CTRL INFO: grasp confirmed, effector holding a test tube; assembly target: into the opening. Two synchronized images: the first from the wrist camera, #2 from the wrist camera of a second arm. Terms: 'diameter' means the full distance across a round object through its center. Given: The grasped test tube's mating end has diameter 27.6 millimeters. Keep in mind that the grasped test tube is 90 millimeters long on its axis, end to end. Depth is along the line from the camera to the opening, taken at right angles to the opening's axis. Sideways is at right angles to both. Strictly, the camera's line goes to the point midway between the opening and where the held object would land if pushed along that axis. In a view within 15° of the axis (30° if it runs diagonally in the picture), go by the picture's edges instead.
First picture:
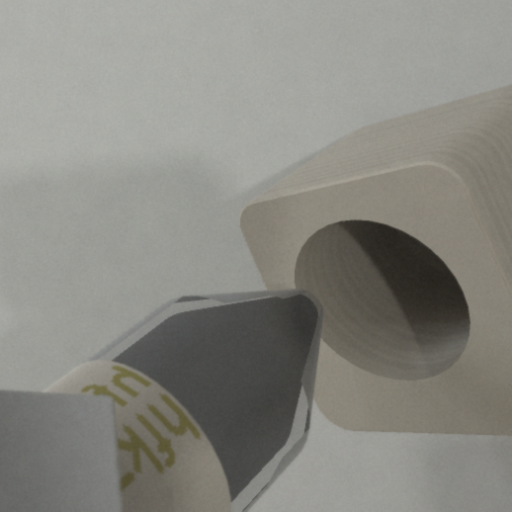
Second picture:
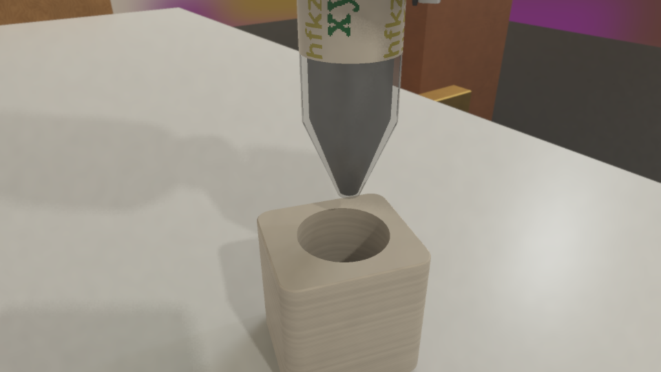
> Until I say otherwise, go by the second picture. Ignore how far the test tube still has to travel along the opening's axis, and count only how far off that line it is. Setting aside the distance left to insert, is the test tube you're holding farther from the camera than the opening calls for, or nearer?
Farther

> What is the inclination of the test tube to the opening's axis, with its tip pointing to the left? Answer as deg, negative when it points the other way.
0
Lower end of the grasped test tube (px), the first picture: (303, 307)
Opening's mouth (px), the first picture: (375, 300)
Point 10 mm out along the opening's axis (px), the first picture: (348, 327)
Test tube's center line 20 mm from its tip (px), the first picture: (238, 366)
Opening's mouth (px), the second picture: (343, 232)
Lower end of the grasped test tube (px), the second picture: (348, 193)
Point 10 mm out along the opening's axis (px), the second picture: (343, 205)
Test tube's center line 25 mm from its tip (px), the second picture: (349, 118)
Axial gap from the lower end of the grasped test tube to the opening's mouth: 9.9 mm
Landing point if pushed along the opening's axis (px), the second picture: (348, 219)
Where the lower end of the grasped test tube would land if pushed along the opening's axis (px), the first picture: (331, 282)
